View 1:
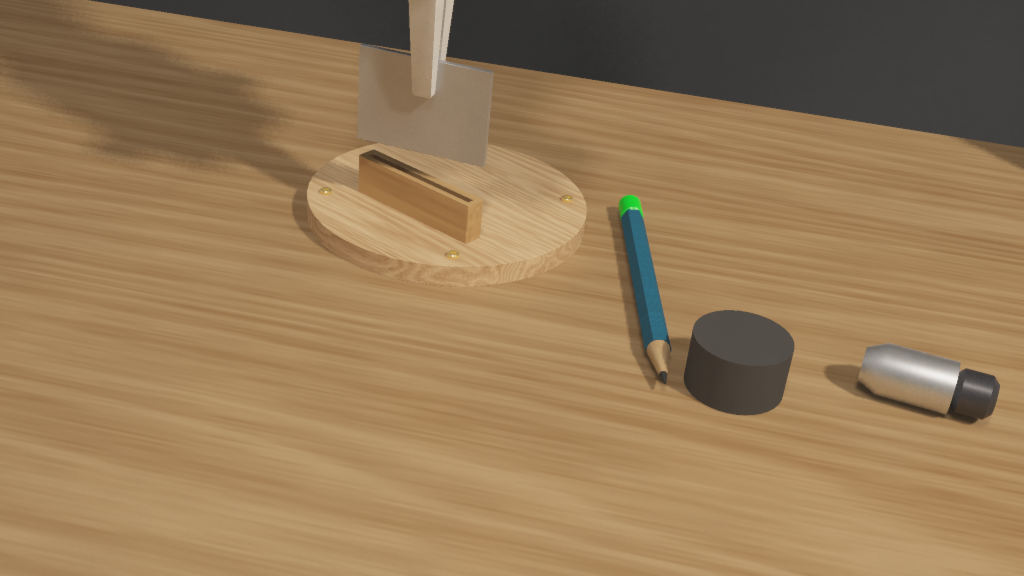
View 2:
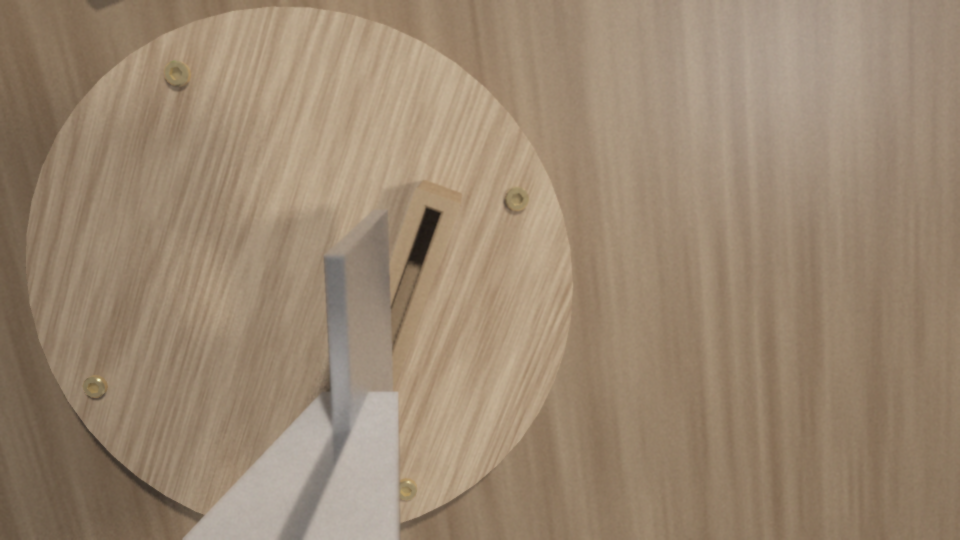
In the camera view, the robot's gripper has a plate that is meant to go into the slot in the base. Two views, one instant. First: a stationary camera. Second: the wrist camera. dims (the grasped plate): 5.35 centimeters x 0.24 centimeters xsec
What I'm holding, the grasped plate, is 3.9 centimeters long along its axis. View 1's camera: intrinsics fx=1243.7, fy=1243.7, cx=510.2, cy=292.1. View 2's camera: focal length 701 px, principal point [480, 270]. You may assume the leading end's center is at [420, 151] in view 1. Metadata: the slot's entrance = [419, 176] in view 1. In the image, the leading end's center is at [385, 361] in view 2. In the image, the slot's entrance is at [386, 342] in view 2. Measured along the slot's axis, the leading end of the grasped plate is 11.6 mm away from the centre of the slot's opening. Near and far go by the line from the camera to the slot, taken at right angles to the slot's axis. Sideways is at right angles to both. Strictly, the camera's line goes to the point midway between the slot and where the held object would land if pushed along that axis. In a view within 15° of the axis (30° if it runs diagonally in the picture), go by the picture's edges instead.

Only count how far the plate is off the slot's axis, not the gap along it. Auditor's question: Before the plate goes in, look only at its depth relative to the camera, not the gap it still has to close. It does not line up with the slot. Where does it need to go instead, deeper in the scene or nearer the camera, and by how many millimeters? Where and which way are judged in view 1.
Deeper in the scene, 1.4 mm

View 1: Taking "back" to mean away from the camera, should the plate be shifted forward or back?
back

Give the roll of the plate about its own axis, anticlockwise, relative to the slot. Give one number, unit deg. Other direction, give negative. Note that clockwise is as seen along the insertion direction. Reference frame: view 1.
20.2

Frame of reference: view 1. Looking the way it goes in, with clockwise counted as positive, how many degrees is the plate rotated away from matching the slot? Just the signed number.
-20.2
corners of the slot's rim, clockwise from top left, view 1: [368, 155], [373, 153], [473, 199], [468, 201]
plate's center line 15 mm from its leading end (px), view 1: [422, 116]
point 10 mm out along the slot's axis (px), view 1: [420, 153]
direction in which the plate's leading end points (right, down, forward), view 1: [-0.09, 0.85, 0.51]
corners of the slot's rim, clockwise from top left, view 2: [425, 207], [441, 213], [350, 466], [335, 461]
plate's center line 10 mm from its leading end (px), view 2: [377, 382]
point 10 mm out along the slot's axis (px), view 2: [379, 360]
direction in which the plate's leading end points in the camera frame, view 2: [0.00, -0.22, 0.98]
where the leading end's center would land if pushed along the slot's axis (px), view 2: [393, 340]
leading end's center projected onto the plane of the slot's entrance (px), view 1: [419, 178]
